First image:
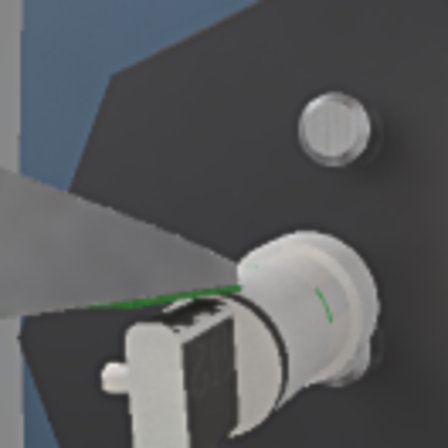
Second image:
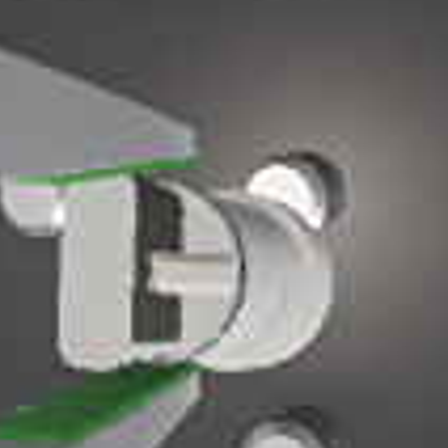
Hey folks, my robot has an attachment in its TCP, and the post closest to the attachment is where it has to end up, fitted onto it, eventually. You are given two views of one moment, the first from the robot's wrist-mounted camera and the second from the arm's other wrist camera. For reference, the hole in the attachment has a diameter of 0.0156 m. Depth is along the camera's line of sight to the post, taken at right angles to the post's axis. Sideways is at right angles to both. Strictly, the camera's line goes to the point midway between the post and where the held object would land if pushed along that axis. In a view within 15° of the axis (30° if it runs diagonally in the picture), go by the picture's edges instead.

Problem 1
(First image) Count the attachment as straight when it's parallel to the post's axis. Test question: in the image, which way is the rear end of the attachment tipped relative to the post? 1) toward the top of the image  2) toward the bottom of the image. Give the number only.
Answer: 2

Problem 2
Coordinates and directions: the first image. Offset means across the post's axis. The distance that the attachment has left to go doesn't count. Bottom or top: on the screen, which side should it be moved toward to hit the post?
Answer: bottom

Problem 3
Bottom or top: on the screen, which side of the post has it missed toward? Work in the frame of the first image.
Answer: top

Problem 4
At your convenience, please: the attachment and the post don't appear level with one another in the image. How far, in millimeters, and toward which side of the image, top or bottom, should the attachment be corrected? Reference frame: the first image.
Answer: Toward the bottom, 10.9 mm

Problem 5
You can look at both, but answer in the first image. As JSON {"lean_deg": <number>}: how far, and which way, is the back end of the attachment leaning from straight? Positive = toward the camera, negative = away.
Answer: {"lean_deg": -5}

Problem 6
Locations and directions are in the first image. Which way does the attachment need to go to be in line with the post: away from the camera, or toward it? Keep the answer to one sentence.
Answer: It needs to go away from the camera.

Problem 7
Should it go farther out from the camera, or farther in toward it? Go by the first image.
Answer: Farther out from the camera, 3.5 mm.

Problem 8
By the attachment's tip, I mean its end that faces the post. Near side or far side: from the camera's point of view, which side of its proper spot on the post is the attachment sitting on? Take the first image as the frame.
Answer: Near side
